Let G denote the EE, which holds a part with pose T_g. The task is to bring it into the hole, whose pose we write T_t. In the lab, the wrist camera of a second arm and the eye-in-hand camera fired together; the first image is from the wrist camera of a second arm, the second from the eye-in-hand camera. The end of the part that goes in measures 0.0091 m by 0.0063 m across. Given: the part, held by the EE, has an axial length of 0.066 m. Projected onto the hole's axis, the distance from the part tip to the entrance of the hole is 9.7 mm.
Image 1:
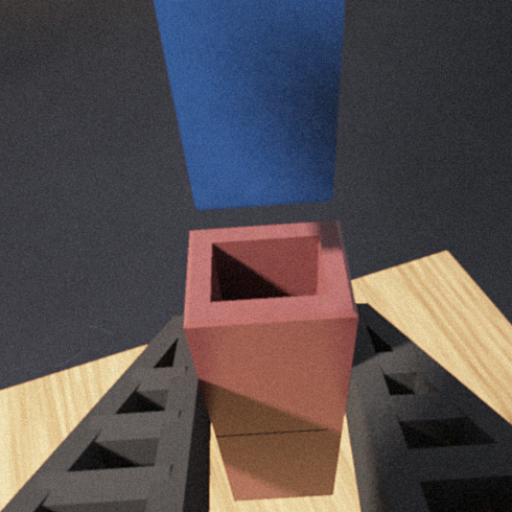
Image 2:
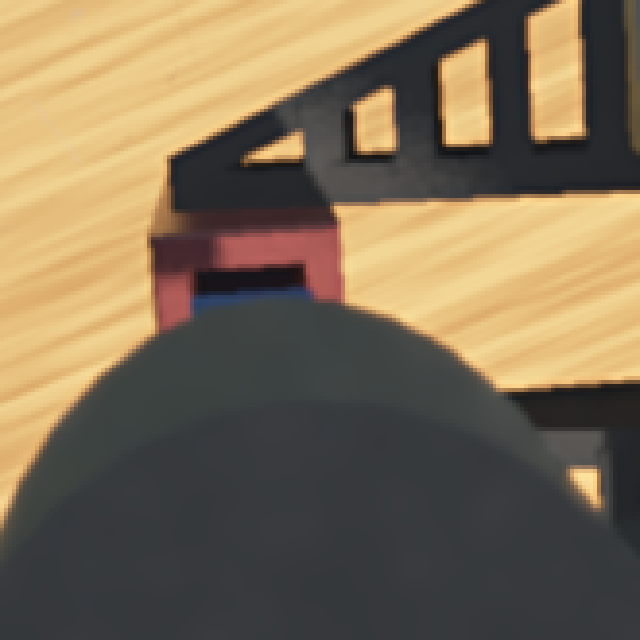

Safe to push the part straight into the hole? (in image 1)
Yes. It's lined up and straight, so push it straight in.
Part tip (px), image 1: (262, 177)
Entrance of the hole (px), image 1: (267, 267)
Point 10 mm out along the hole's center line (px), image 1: (260, 172)
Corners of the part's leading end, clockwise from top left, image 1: (202, 156), (319, 147), (328, 201), (199, 210)
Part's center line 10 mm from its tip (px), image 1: (252, 36)
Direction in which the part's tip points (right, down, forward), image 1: [0.06, 0.64, 0.76]
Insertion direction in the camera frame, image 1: [0.06, 0.64, 0.76]
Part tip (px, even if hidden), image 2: (258, 378)
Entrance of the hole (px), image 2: (252, 349)
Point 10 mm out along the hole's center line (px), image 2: (256, 381)
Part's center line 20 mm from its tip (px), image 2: (268, 464)
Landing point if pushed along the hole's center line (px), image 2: (254, 347)
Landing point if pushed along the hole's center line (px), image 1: (268, 268)
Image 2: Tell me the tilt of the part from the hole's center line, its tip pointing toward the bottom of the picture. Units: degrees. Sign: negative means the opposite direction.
0
